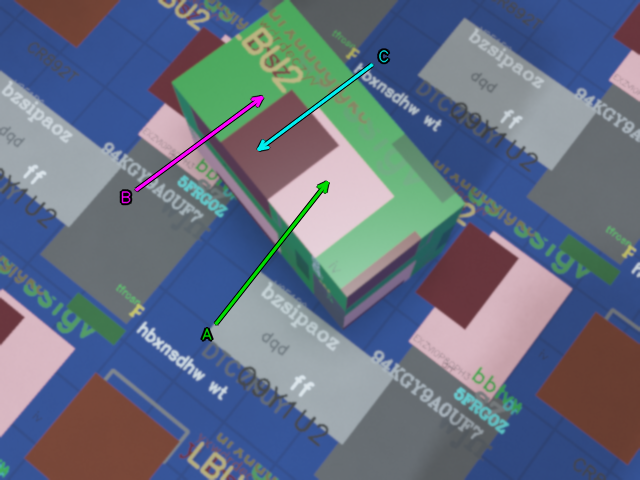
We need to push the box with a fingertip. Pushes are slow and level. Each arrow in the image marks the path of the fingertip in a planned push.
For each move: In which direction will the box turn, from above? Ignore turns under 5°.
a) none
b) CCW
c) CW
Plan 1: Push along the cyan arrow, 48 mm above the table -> b
